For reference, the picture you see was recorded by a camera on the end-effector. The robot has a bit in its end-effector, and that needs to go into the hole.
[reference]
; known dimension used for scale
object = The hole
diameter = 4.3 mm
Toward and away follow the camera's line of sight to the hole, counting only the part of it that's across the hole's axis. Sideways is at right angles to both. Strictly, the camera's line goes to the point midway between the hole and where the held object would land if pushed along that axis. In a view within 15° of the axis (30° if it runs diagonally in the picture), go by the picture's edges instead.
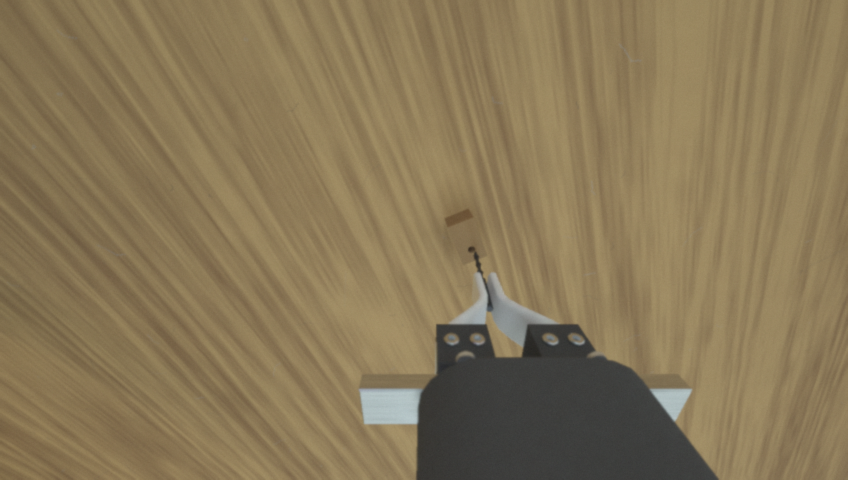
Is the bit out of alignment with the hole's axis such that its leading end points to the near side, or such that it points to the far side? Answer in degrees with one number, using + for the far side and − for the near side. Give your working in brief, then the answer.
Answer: If it were straight, the bit would be seen about 31° from end-on
It's seen about 29° from end-on
Its rear end leans 31 - 29 = 2° to the near side, so its leading end points to the far side
Final answer: 2
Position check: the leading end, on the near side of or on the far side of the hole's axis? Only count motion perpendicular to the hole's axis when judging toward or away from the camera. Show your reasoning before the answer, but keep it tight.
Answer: Leading end at (476, 253), hole at (471, 249)
Gap along the axis ≈ 0.2 mm
Pushed straight in, it lands at (475, 253)
Its miss has a component of 5.3 px to the far side
Scale that way ≈ 1.54 px/mm
Offset = 5.3 / 1.54 = 3.4 mm
Final answer: far side
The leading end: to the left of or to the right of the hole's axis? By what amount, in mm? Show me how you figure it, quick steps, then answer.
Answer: Leading end at (476, 253), hole at (471, 249)
Gap along the axis ≈ 0.2 mm
Pushed straight in, it lands at (475, 253)
Its miss has a component of 2.3 px right
Scale that way ≈ 1.79 px/mm
Offset = 2.3 / 1.79 = 1.3 mm
Final answer: right, 1.3 mm
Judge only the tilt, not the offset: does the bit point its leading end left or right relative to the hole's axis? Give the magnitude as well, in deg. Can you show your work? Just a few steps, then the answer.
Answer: Leading end at (476, 253)
30 mm back along its center line: (483, 283)
If it were straight, that would be at (489, 283)
The difference has a component of 5.8 px left
At about 2.12 px/mm, that's 5.8 / 2.12 = 2.7 mm
Its rear end leans asin(2.7 / 30) = 5° that way, so its leading end points right
Final answer: right, 5°
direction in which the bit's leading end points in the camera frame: [0.04, -0.43, 0.90]
